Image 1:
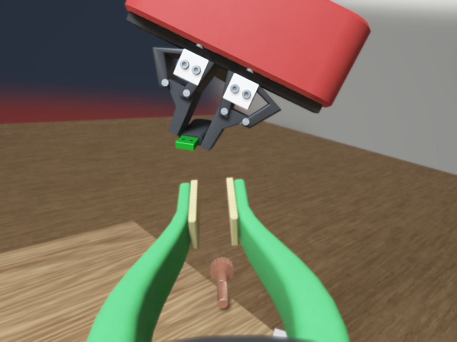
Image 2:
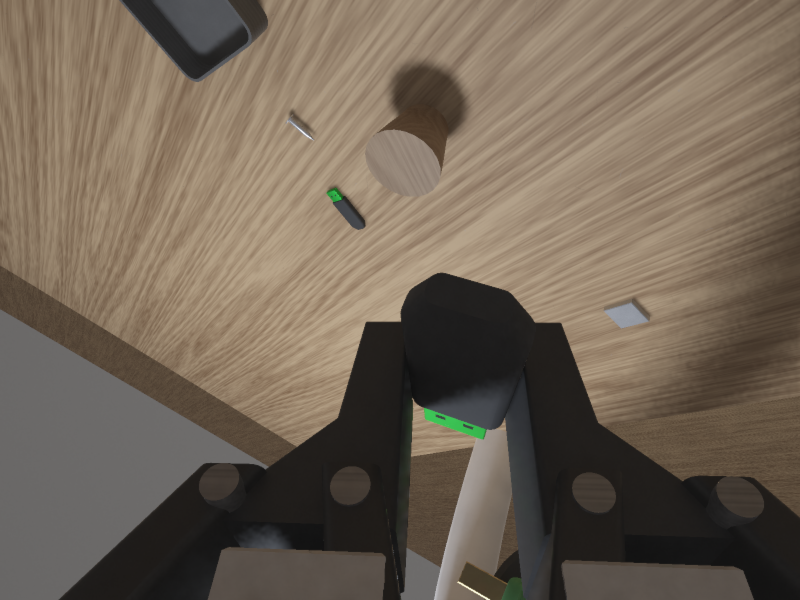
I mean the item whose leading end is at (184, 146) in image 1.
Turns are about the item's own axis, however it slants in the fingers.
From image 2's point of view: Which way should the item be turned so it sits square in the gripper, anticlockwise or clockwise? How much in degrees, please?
anticlockwise, 19°

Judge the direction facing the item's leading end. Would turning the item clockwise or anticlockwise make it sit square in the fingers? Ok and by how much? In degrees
clockwise, 19°
